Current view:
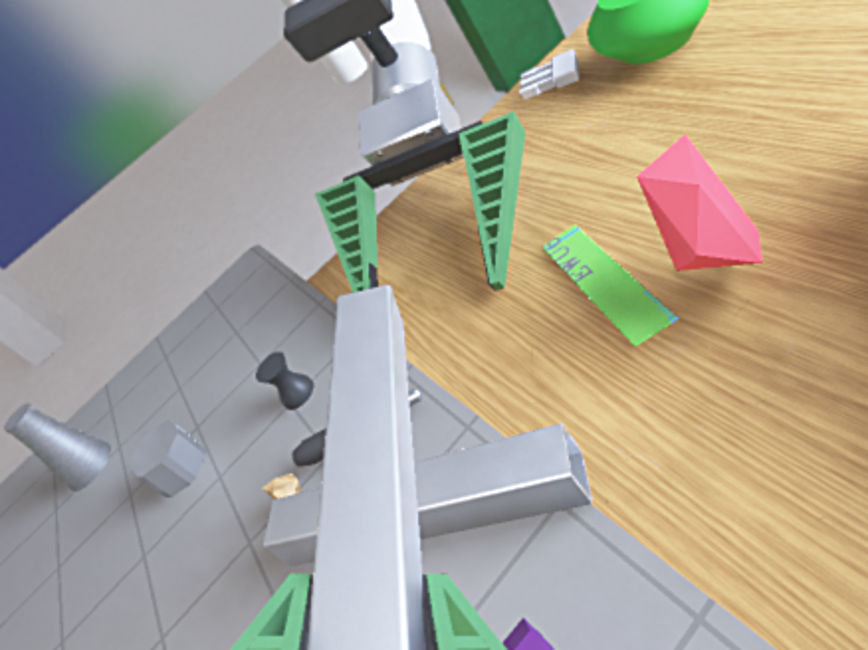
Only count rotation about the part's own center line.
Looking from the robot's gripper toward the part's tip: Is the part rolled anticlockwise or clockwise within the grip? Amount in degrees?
anticlockwise, 16°
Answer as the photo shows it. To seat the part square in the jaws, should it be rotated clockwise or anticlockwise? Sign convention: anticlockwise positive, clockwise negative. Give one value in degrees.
-16
